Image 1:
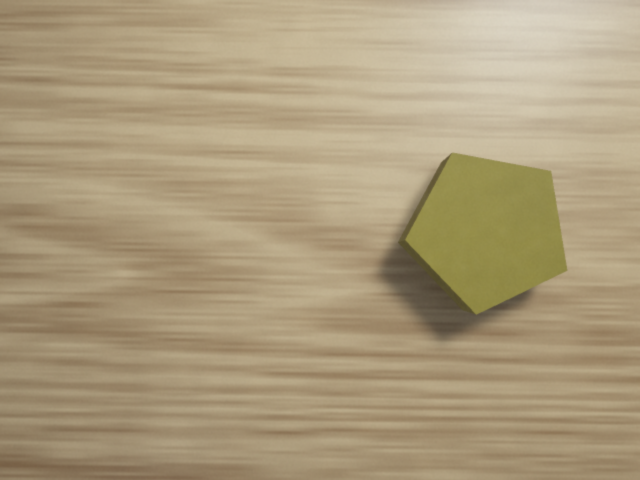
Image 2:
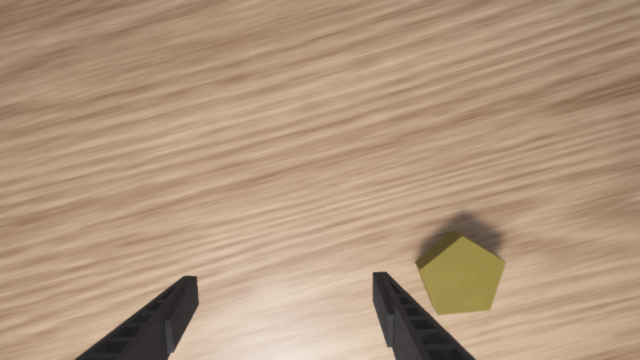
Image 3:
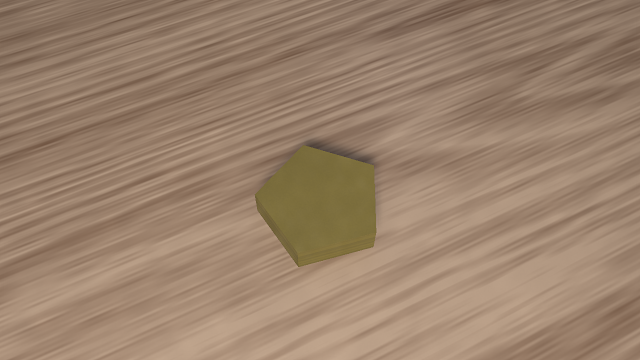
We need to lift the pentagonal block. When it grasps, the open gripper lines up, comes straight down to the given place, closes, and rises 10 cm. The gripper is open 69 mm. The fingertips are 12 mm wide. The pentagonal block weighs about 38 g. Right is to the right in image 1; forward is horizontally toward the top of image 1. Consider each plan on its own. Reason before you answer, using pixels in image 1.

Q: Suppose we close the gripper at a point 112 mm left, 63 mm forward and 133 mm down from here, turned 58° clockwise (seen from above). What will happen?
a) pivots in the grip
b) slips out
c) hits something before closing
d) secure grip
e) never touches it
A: Open fingertips: (433, 211) and (488, 378)
Their height above the table: 10 mm
Way in: a finger hits the pentagonal block at (449, 200).
Answer: c

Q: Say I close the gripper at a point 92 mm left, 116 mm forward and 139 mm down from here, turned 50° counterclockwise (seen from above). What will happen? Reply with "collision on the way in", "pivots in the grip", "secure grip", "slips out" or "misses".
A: Open fingertips: (434, 210) and (567, 117)
Their height above the table: 4 mm
Way in: a finger hits the pentagonal block at (429, 198).
Answer: collision on the way in

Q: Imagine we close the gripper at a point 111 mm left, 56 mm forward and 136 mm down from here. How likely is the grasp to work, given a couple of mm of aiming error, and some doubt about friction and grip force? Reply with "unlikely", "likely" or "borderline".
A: Open fingertips: (380, 288) and (546, 333)
Their height above the table: 7 mm
Way in: clear.
The fingers overlap it by 9 mm from their tips.
They meet a corner or a slope.
That's too steep for friction to hold.
Answer: unlikely

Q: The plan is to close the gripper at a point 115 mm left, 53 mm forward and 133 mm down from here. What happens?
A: Open fingertips: (370, 295) and (539, 340)
Their height above the table: 9 mm
Way in: clear.
The fingers overlap it by 6 mm from their tips.
They meet a corner or a slope.
That's too steep for friction to hold.
Answer: It slips out as the fingers close.

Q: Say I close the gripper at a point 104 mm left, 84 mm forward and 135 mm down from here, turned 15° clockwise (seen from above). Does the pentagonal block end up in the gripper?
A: Open fingertips: (404, 199) and (554, 284)
Their height above the table: 8 mm
Way in: clear.
The fingers overlap it by 8 mm from their tips.
Width at the pads: 59 mm
Once gripped, the pads press on it head-on.
Weight: about 38 g
Center of mass: (482, 230), 5 mm horizontally from the middle of where it's gripped
The pads can hold that.
Answer: Yes

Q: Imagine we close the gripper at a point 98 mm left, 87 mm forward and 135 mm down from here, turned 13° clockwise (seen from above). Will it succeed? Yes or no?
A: Open fingertips: (417, 193) and (569, 273)
Their height above the table: 7 mm
Way in: clear.
The fingers overlap it by 8 mm from their tips.
Width at the pads: 59 mm
Once gripped, the pads press on it head-on.
Weight: about 38 g
Center of mass: (482, 230), 3 mm horizontally from the middle of where it's gripped
The pads can hold that.
Answer: Yes
